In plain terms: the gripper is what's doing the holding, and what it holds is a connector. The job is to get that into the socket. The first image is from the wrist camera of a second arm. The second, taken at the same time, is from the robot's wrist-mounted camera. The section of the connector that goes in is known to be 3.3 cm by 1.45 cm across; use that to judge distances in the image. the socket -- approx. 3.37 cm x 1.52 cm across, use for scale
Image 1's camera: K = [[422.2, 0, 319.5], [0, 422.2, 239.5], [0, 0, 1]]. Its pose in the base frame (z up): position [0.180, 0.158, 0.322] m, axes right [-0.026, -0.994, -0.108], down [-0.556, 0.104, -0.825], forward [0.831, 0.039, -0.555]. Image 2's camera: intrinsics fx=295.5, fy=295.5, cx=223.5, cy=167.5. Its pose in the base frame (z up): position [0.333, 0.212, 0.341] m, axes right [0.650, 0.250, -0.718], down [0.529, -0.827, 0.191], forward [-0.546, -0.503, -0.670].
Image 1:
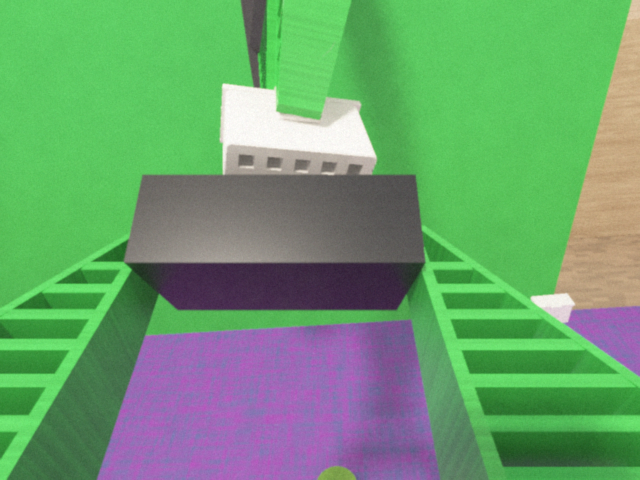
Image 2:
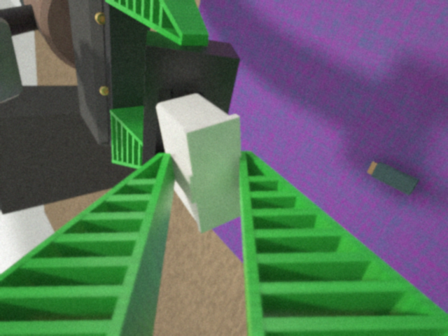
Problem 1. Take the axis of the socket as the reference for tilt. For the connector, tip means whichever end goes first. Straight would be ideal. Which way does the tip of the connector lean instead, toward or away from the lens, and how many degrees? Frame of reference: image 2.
Away from the lens, 5°
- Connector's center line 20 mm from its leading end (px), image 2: [212, 173]
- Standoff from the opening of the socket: 0.9 cm
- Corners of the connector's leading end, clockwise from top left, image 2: [155, 103], [199, 92], [208, 176], [173, 189]
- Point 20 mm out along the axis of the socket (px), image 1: [307, 131]
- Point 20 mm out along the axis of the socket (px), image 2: [180, 167]
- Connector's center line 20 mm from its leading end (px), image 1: [290, 128]
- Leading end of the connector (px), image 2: [185, 144]
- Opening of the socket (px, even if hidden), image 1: [306, 207]
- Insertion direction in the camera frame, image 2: [-0.17, -0.61, 0.77]
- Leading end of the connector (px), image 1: [299, 176]
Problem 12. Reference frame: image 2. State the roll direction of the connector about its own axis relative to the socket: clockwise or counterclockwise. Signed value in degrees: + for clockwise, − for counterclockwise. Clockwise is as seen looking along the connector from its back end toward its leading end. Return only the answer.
-13
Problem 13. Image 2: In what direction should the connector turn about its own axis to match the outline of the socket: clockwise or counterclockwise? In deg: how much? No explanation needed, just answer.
Clockwise, 13°
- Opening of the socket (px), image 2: [177, 134]
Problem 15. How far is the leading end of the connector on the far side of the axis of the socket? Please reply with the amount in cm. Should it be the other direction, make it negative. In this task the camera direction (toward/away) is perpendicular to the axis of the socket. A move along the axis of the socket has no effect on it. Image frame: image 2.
-0.1
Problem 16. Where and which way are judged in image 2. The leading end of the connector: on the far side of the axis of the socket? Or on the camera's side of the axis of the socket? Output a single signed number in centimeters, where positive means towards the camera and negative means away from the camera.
0.1
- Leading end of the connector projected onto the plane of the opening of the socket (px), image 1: [298, 211]
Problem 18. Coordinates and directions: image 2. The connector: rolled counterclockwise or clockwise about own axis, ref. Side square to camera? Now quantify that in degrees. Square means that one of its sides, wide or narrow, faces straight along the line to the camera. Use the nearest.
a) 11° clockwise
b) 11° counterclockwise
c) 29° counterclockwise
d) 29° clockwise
d
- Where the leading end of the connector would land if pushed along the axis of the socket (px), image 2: [183, 130]
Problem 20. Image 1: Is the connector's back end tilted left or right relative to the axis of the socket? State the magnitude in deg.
Left, 8°
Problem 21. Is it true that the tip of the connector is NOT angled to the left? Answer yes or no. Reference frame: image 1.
yes
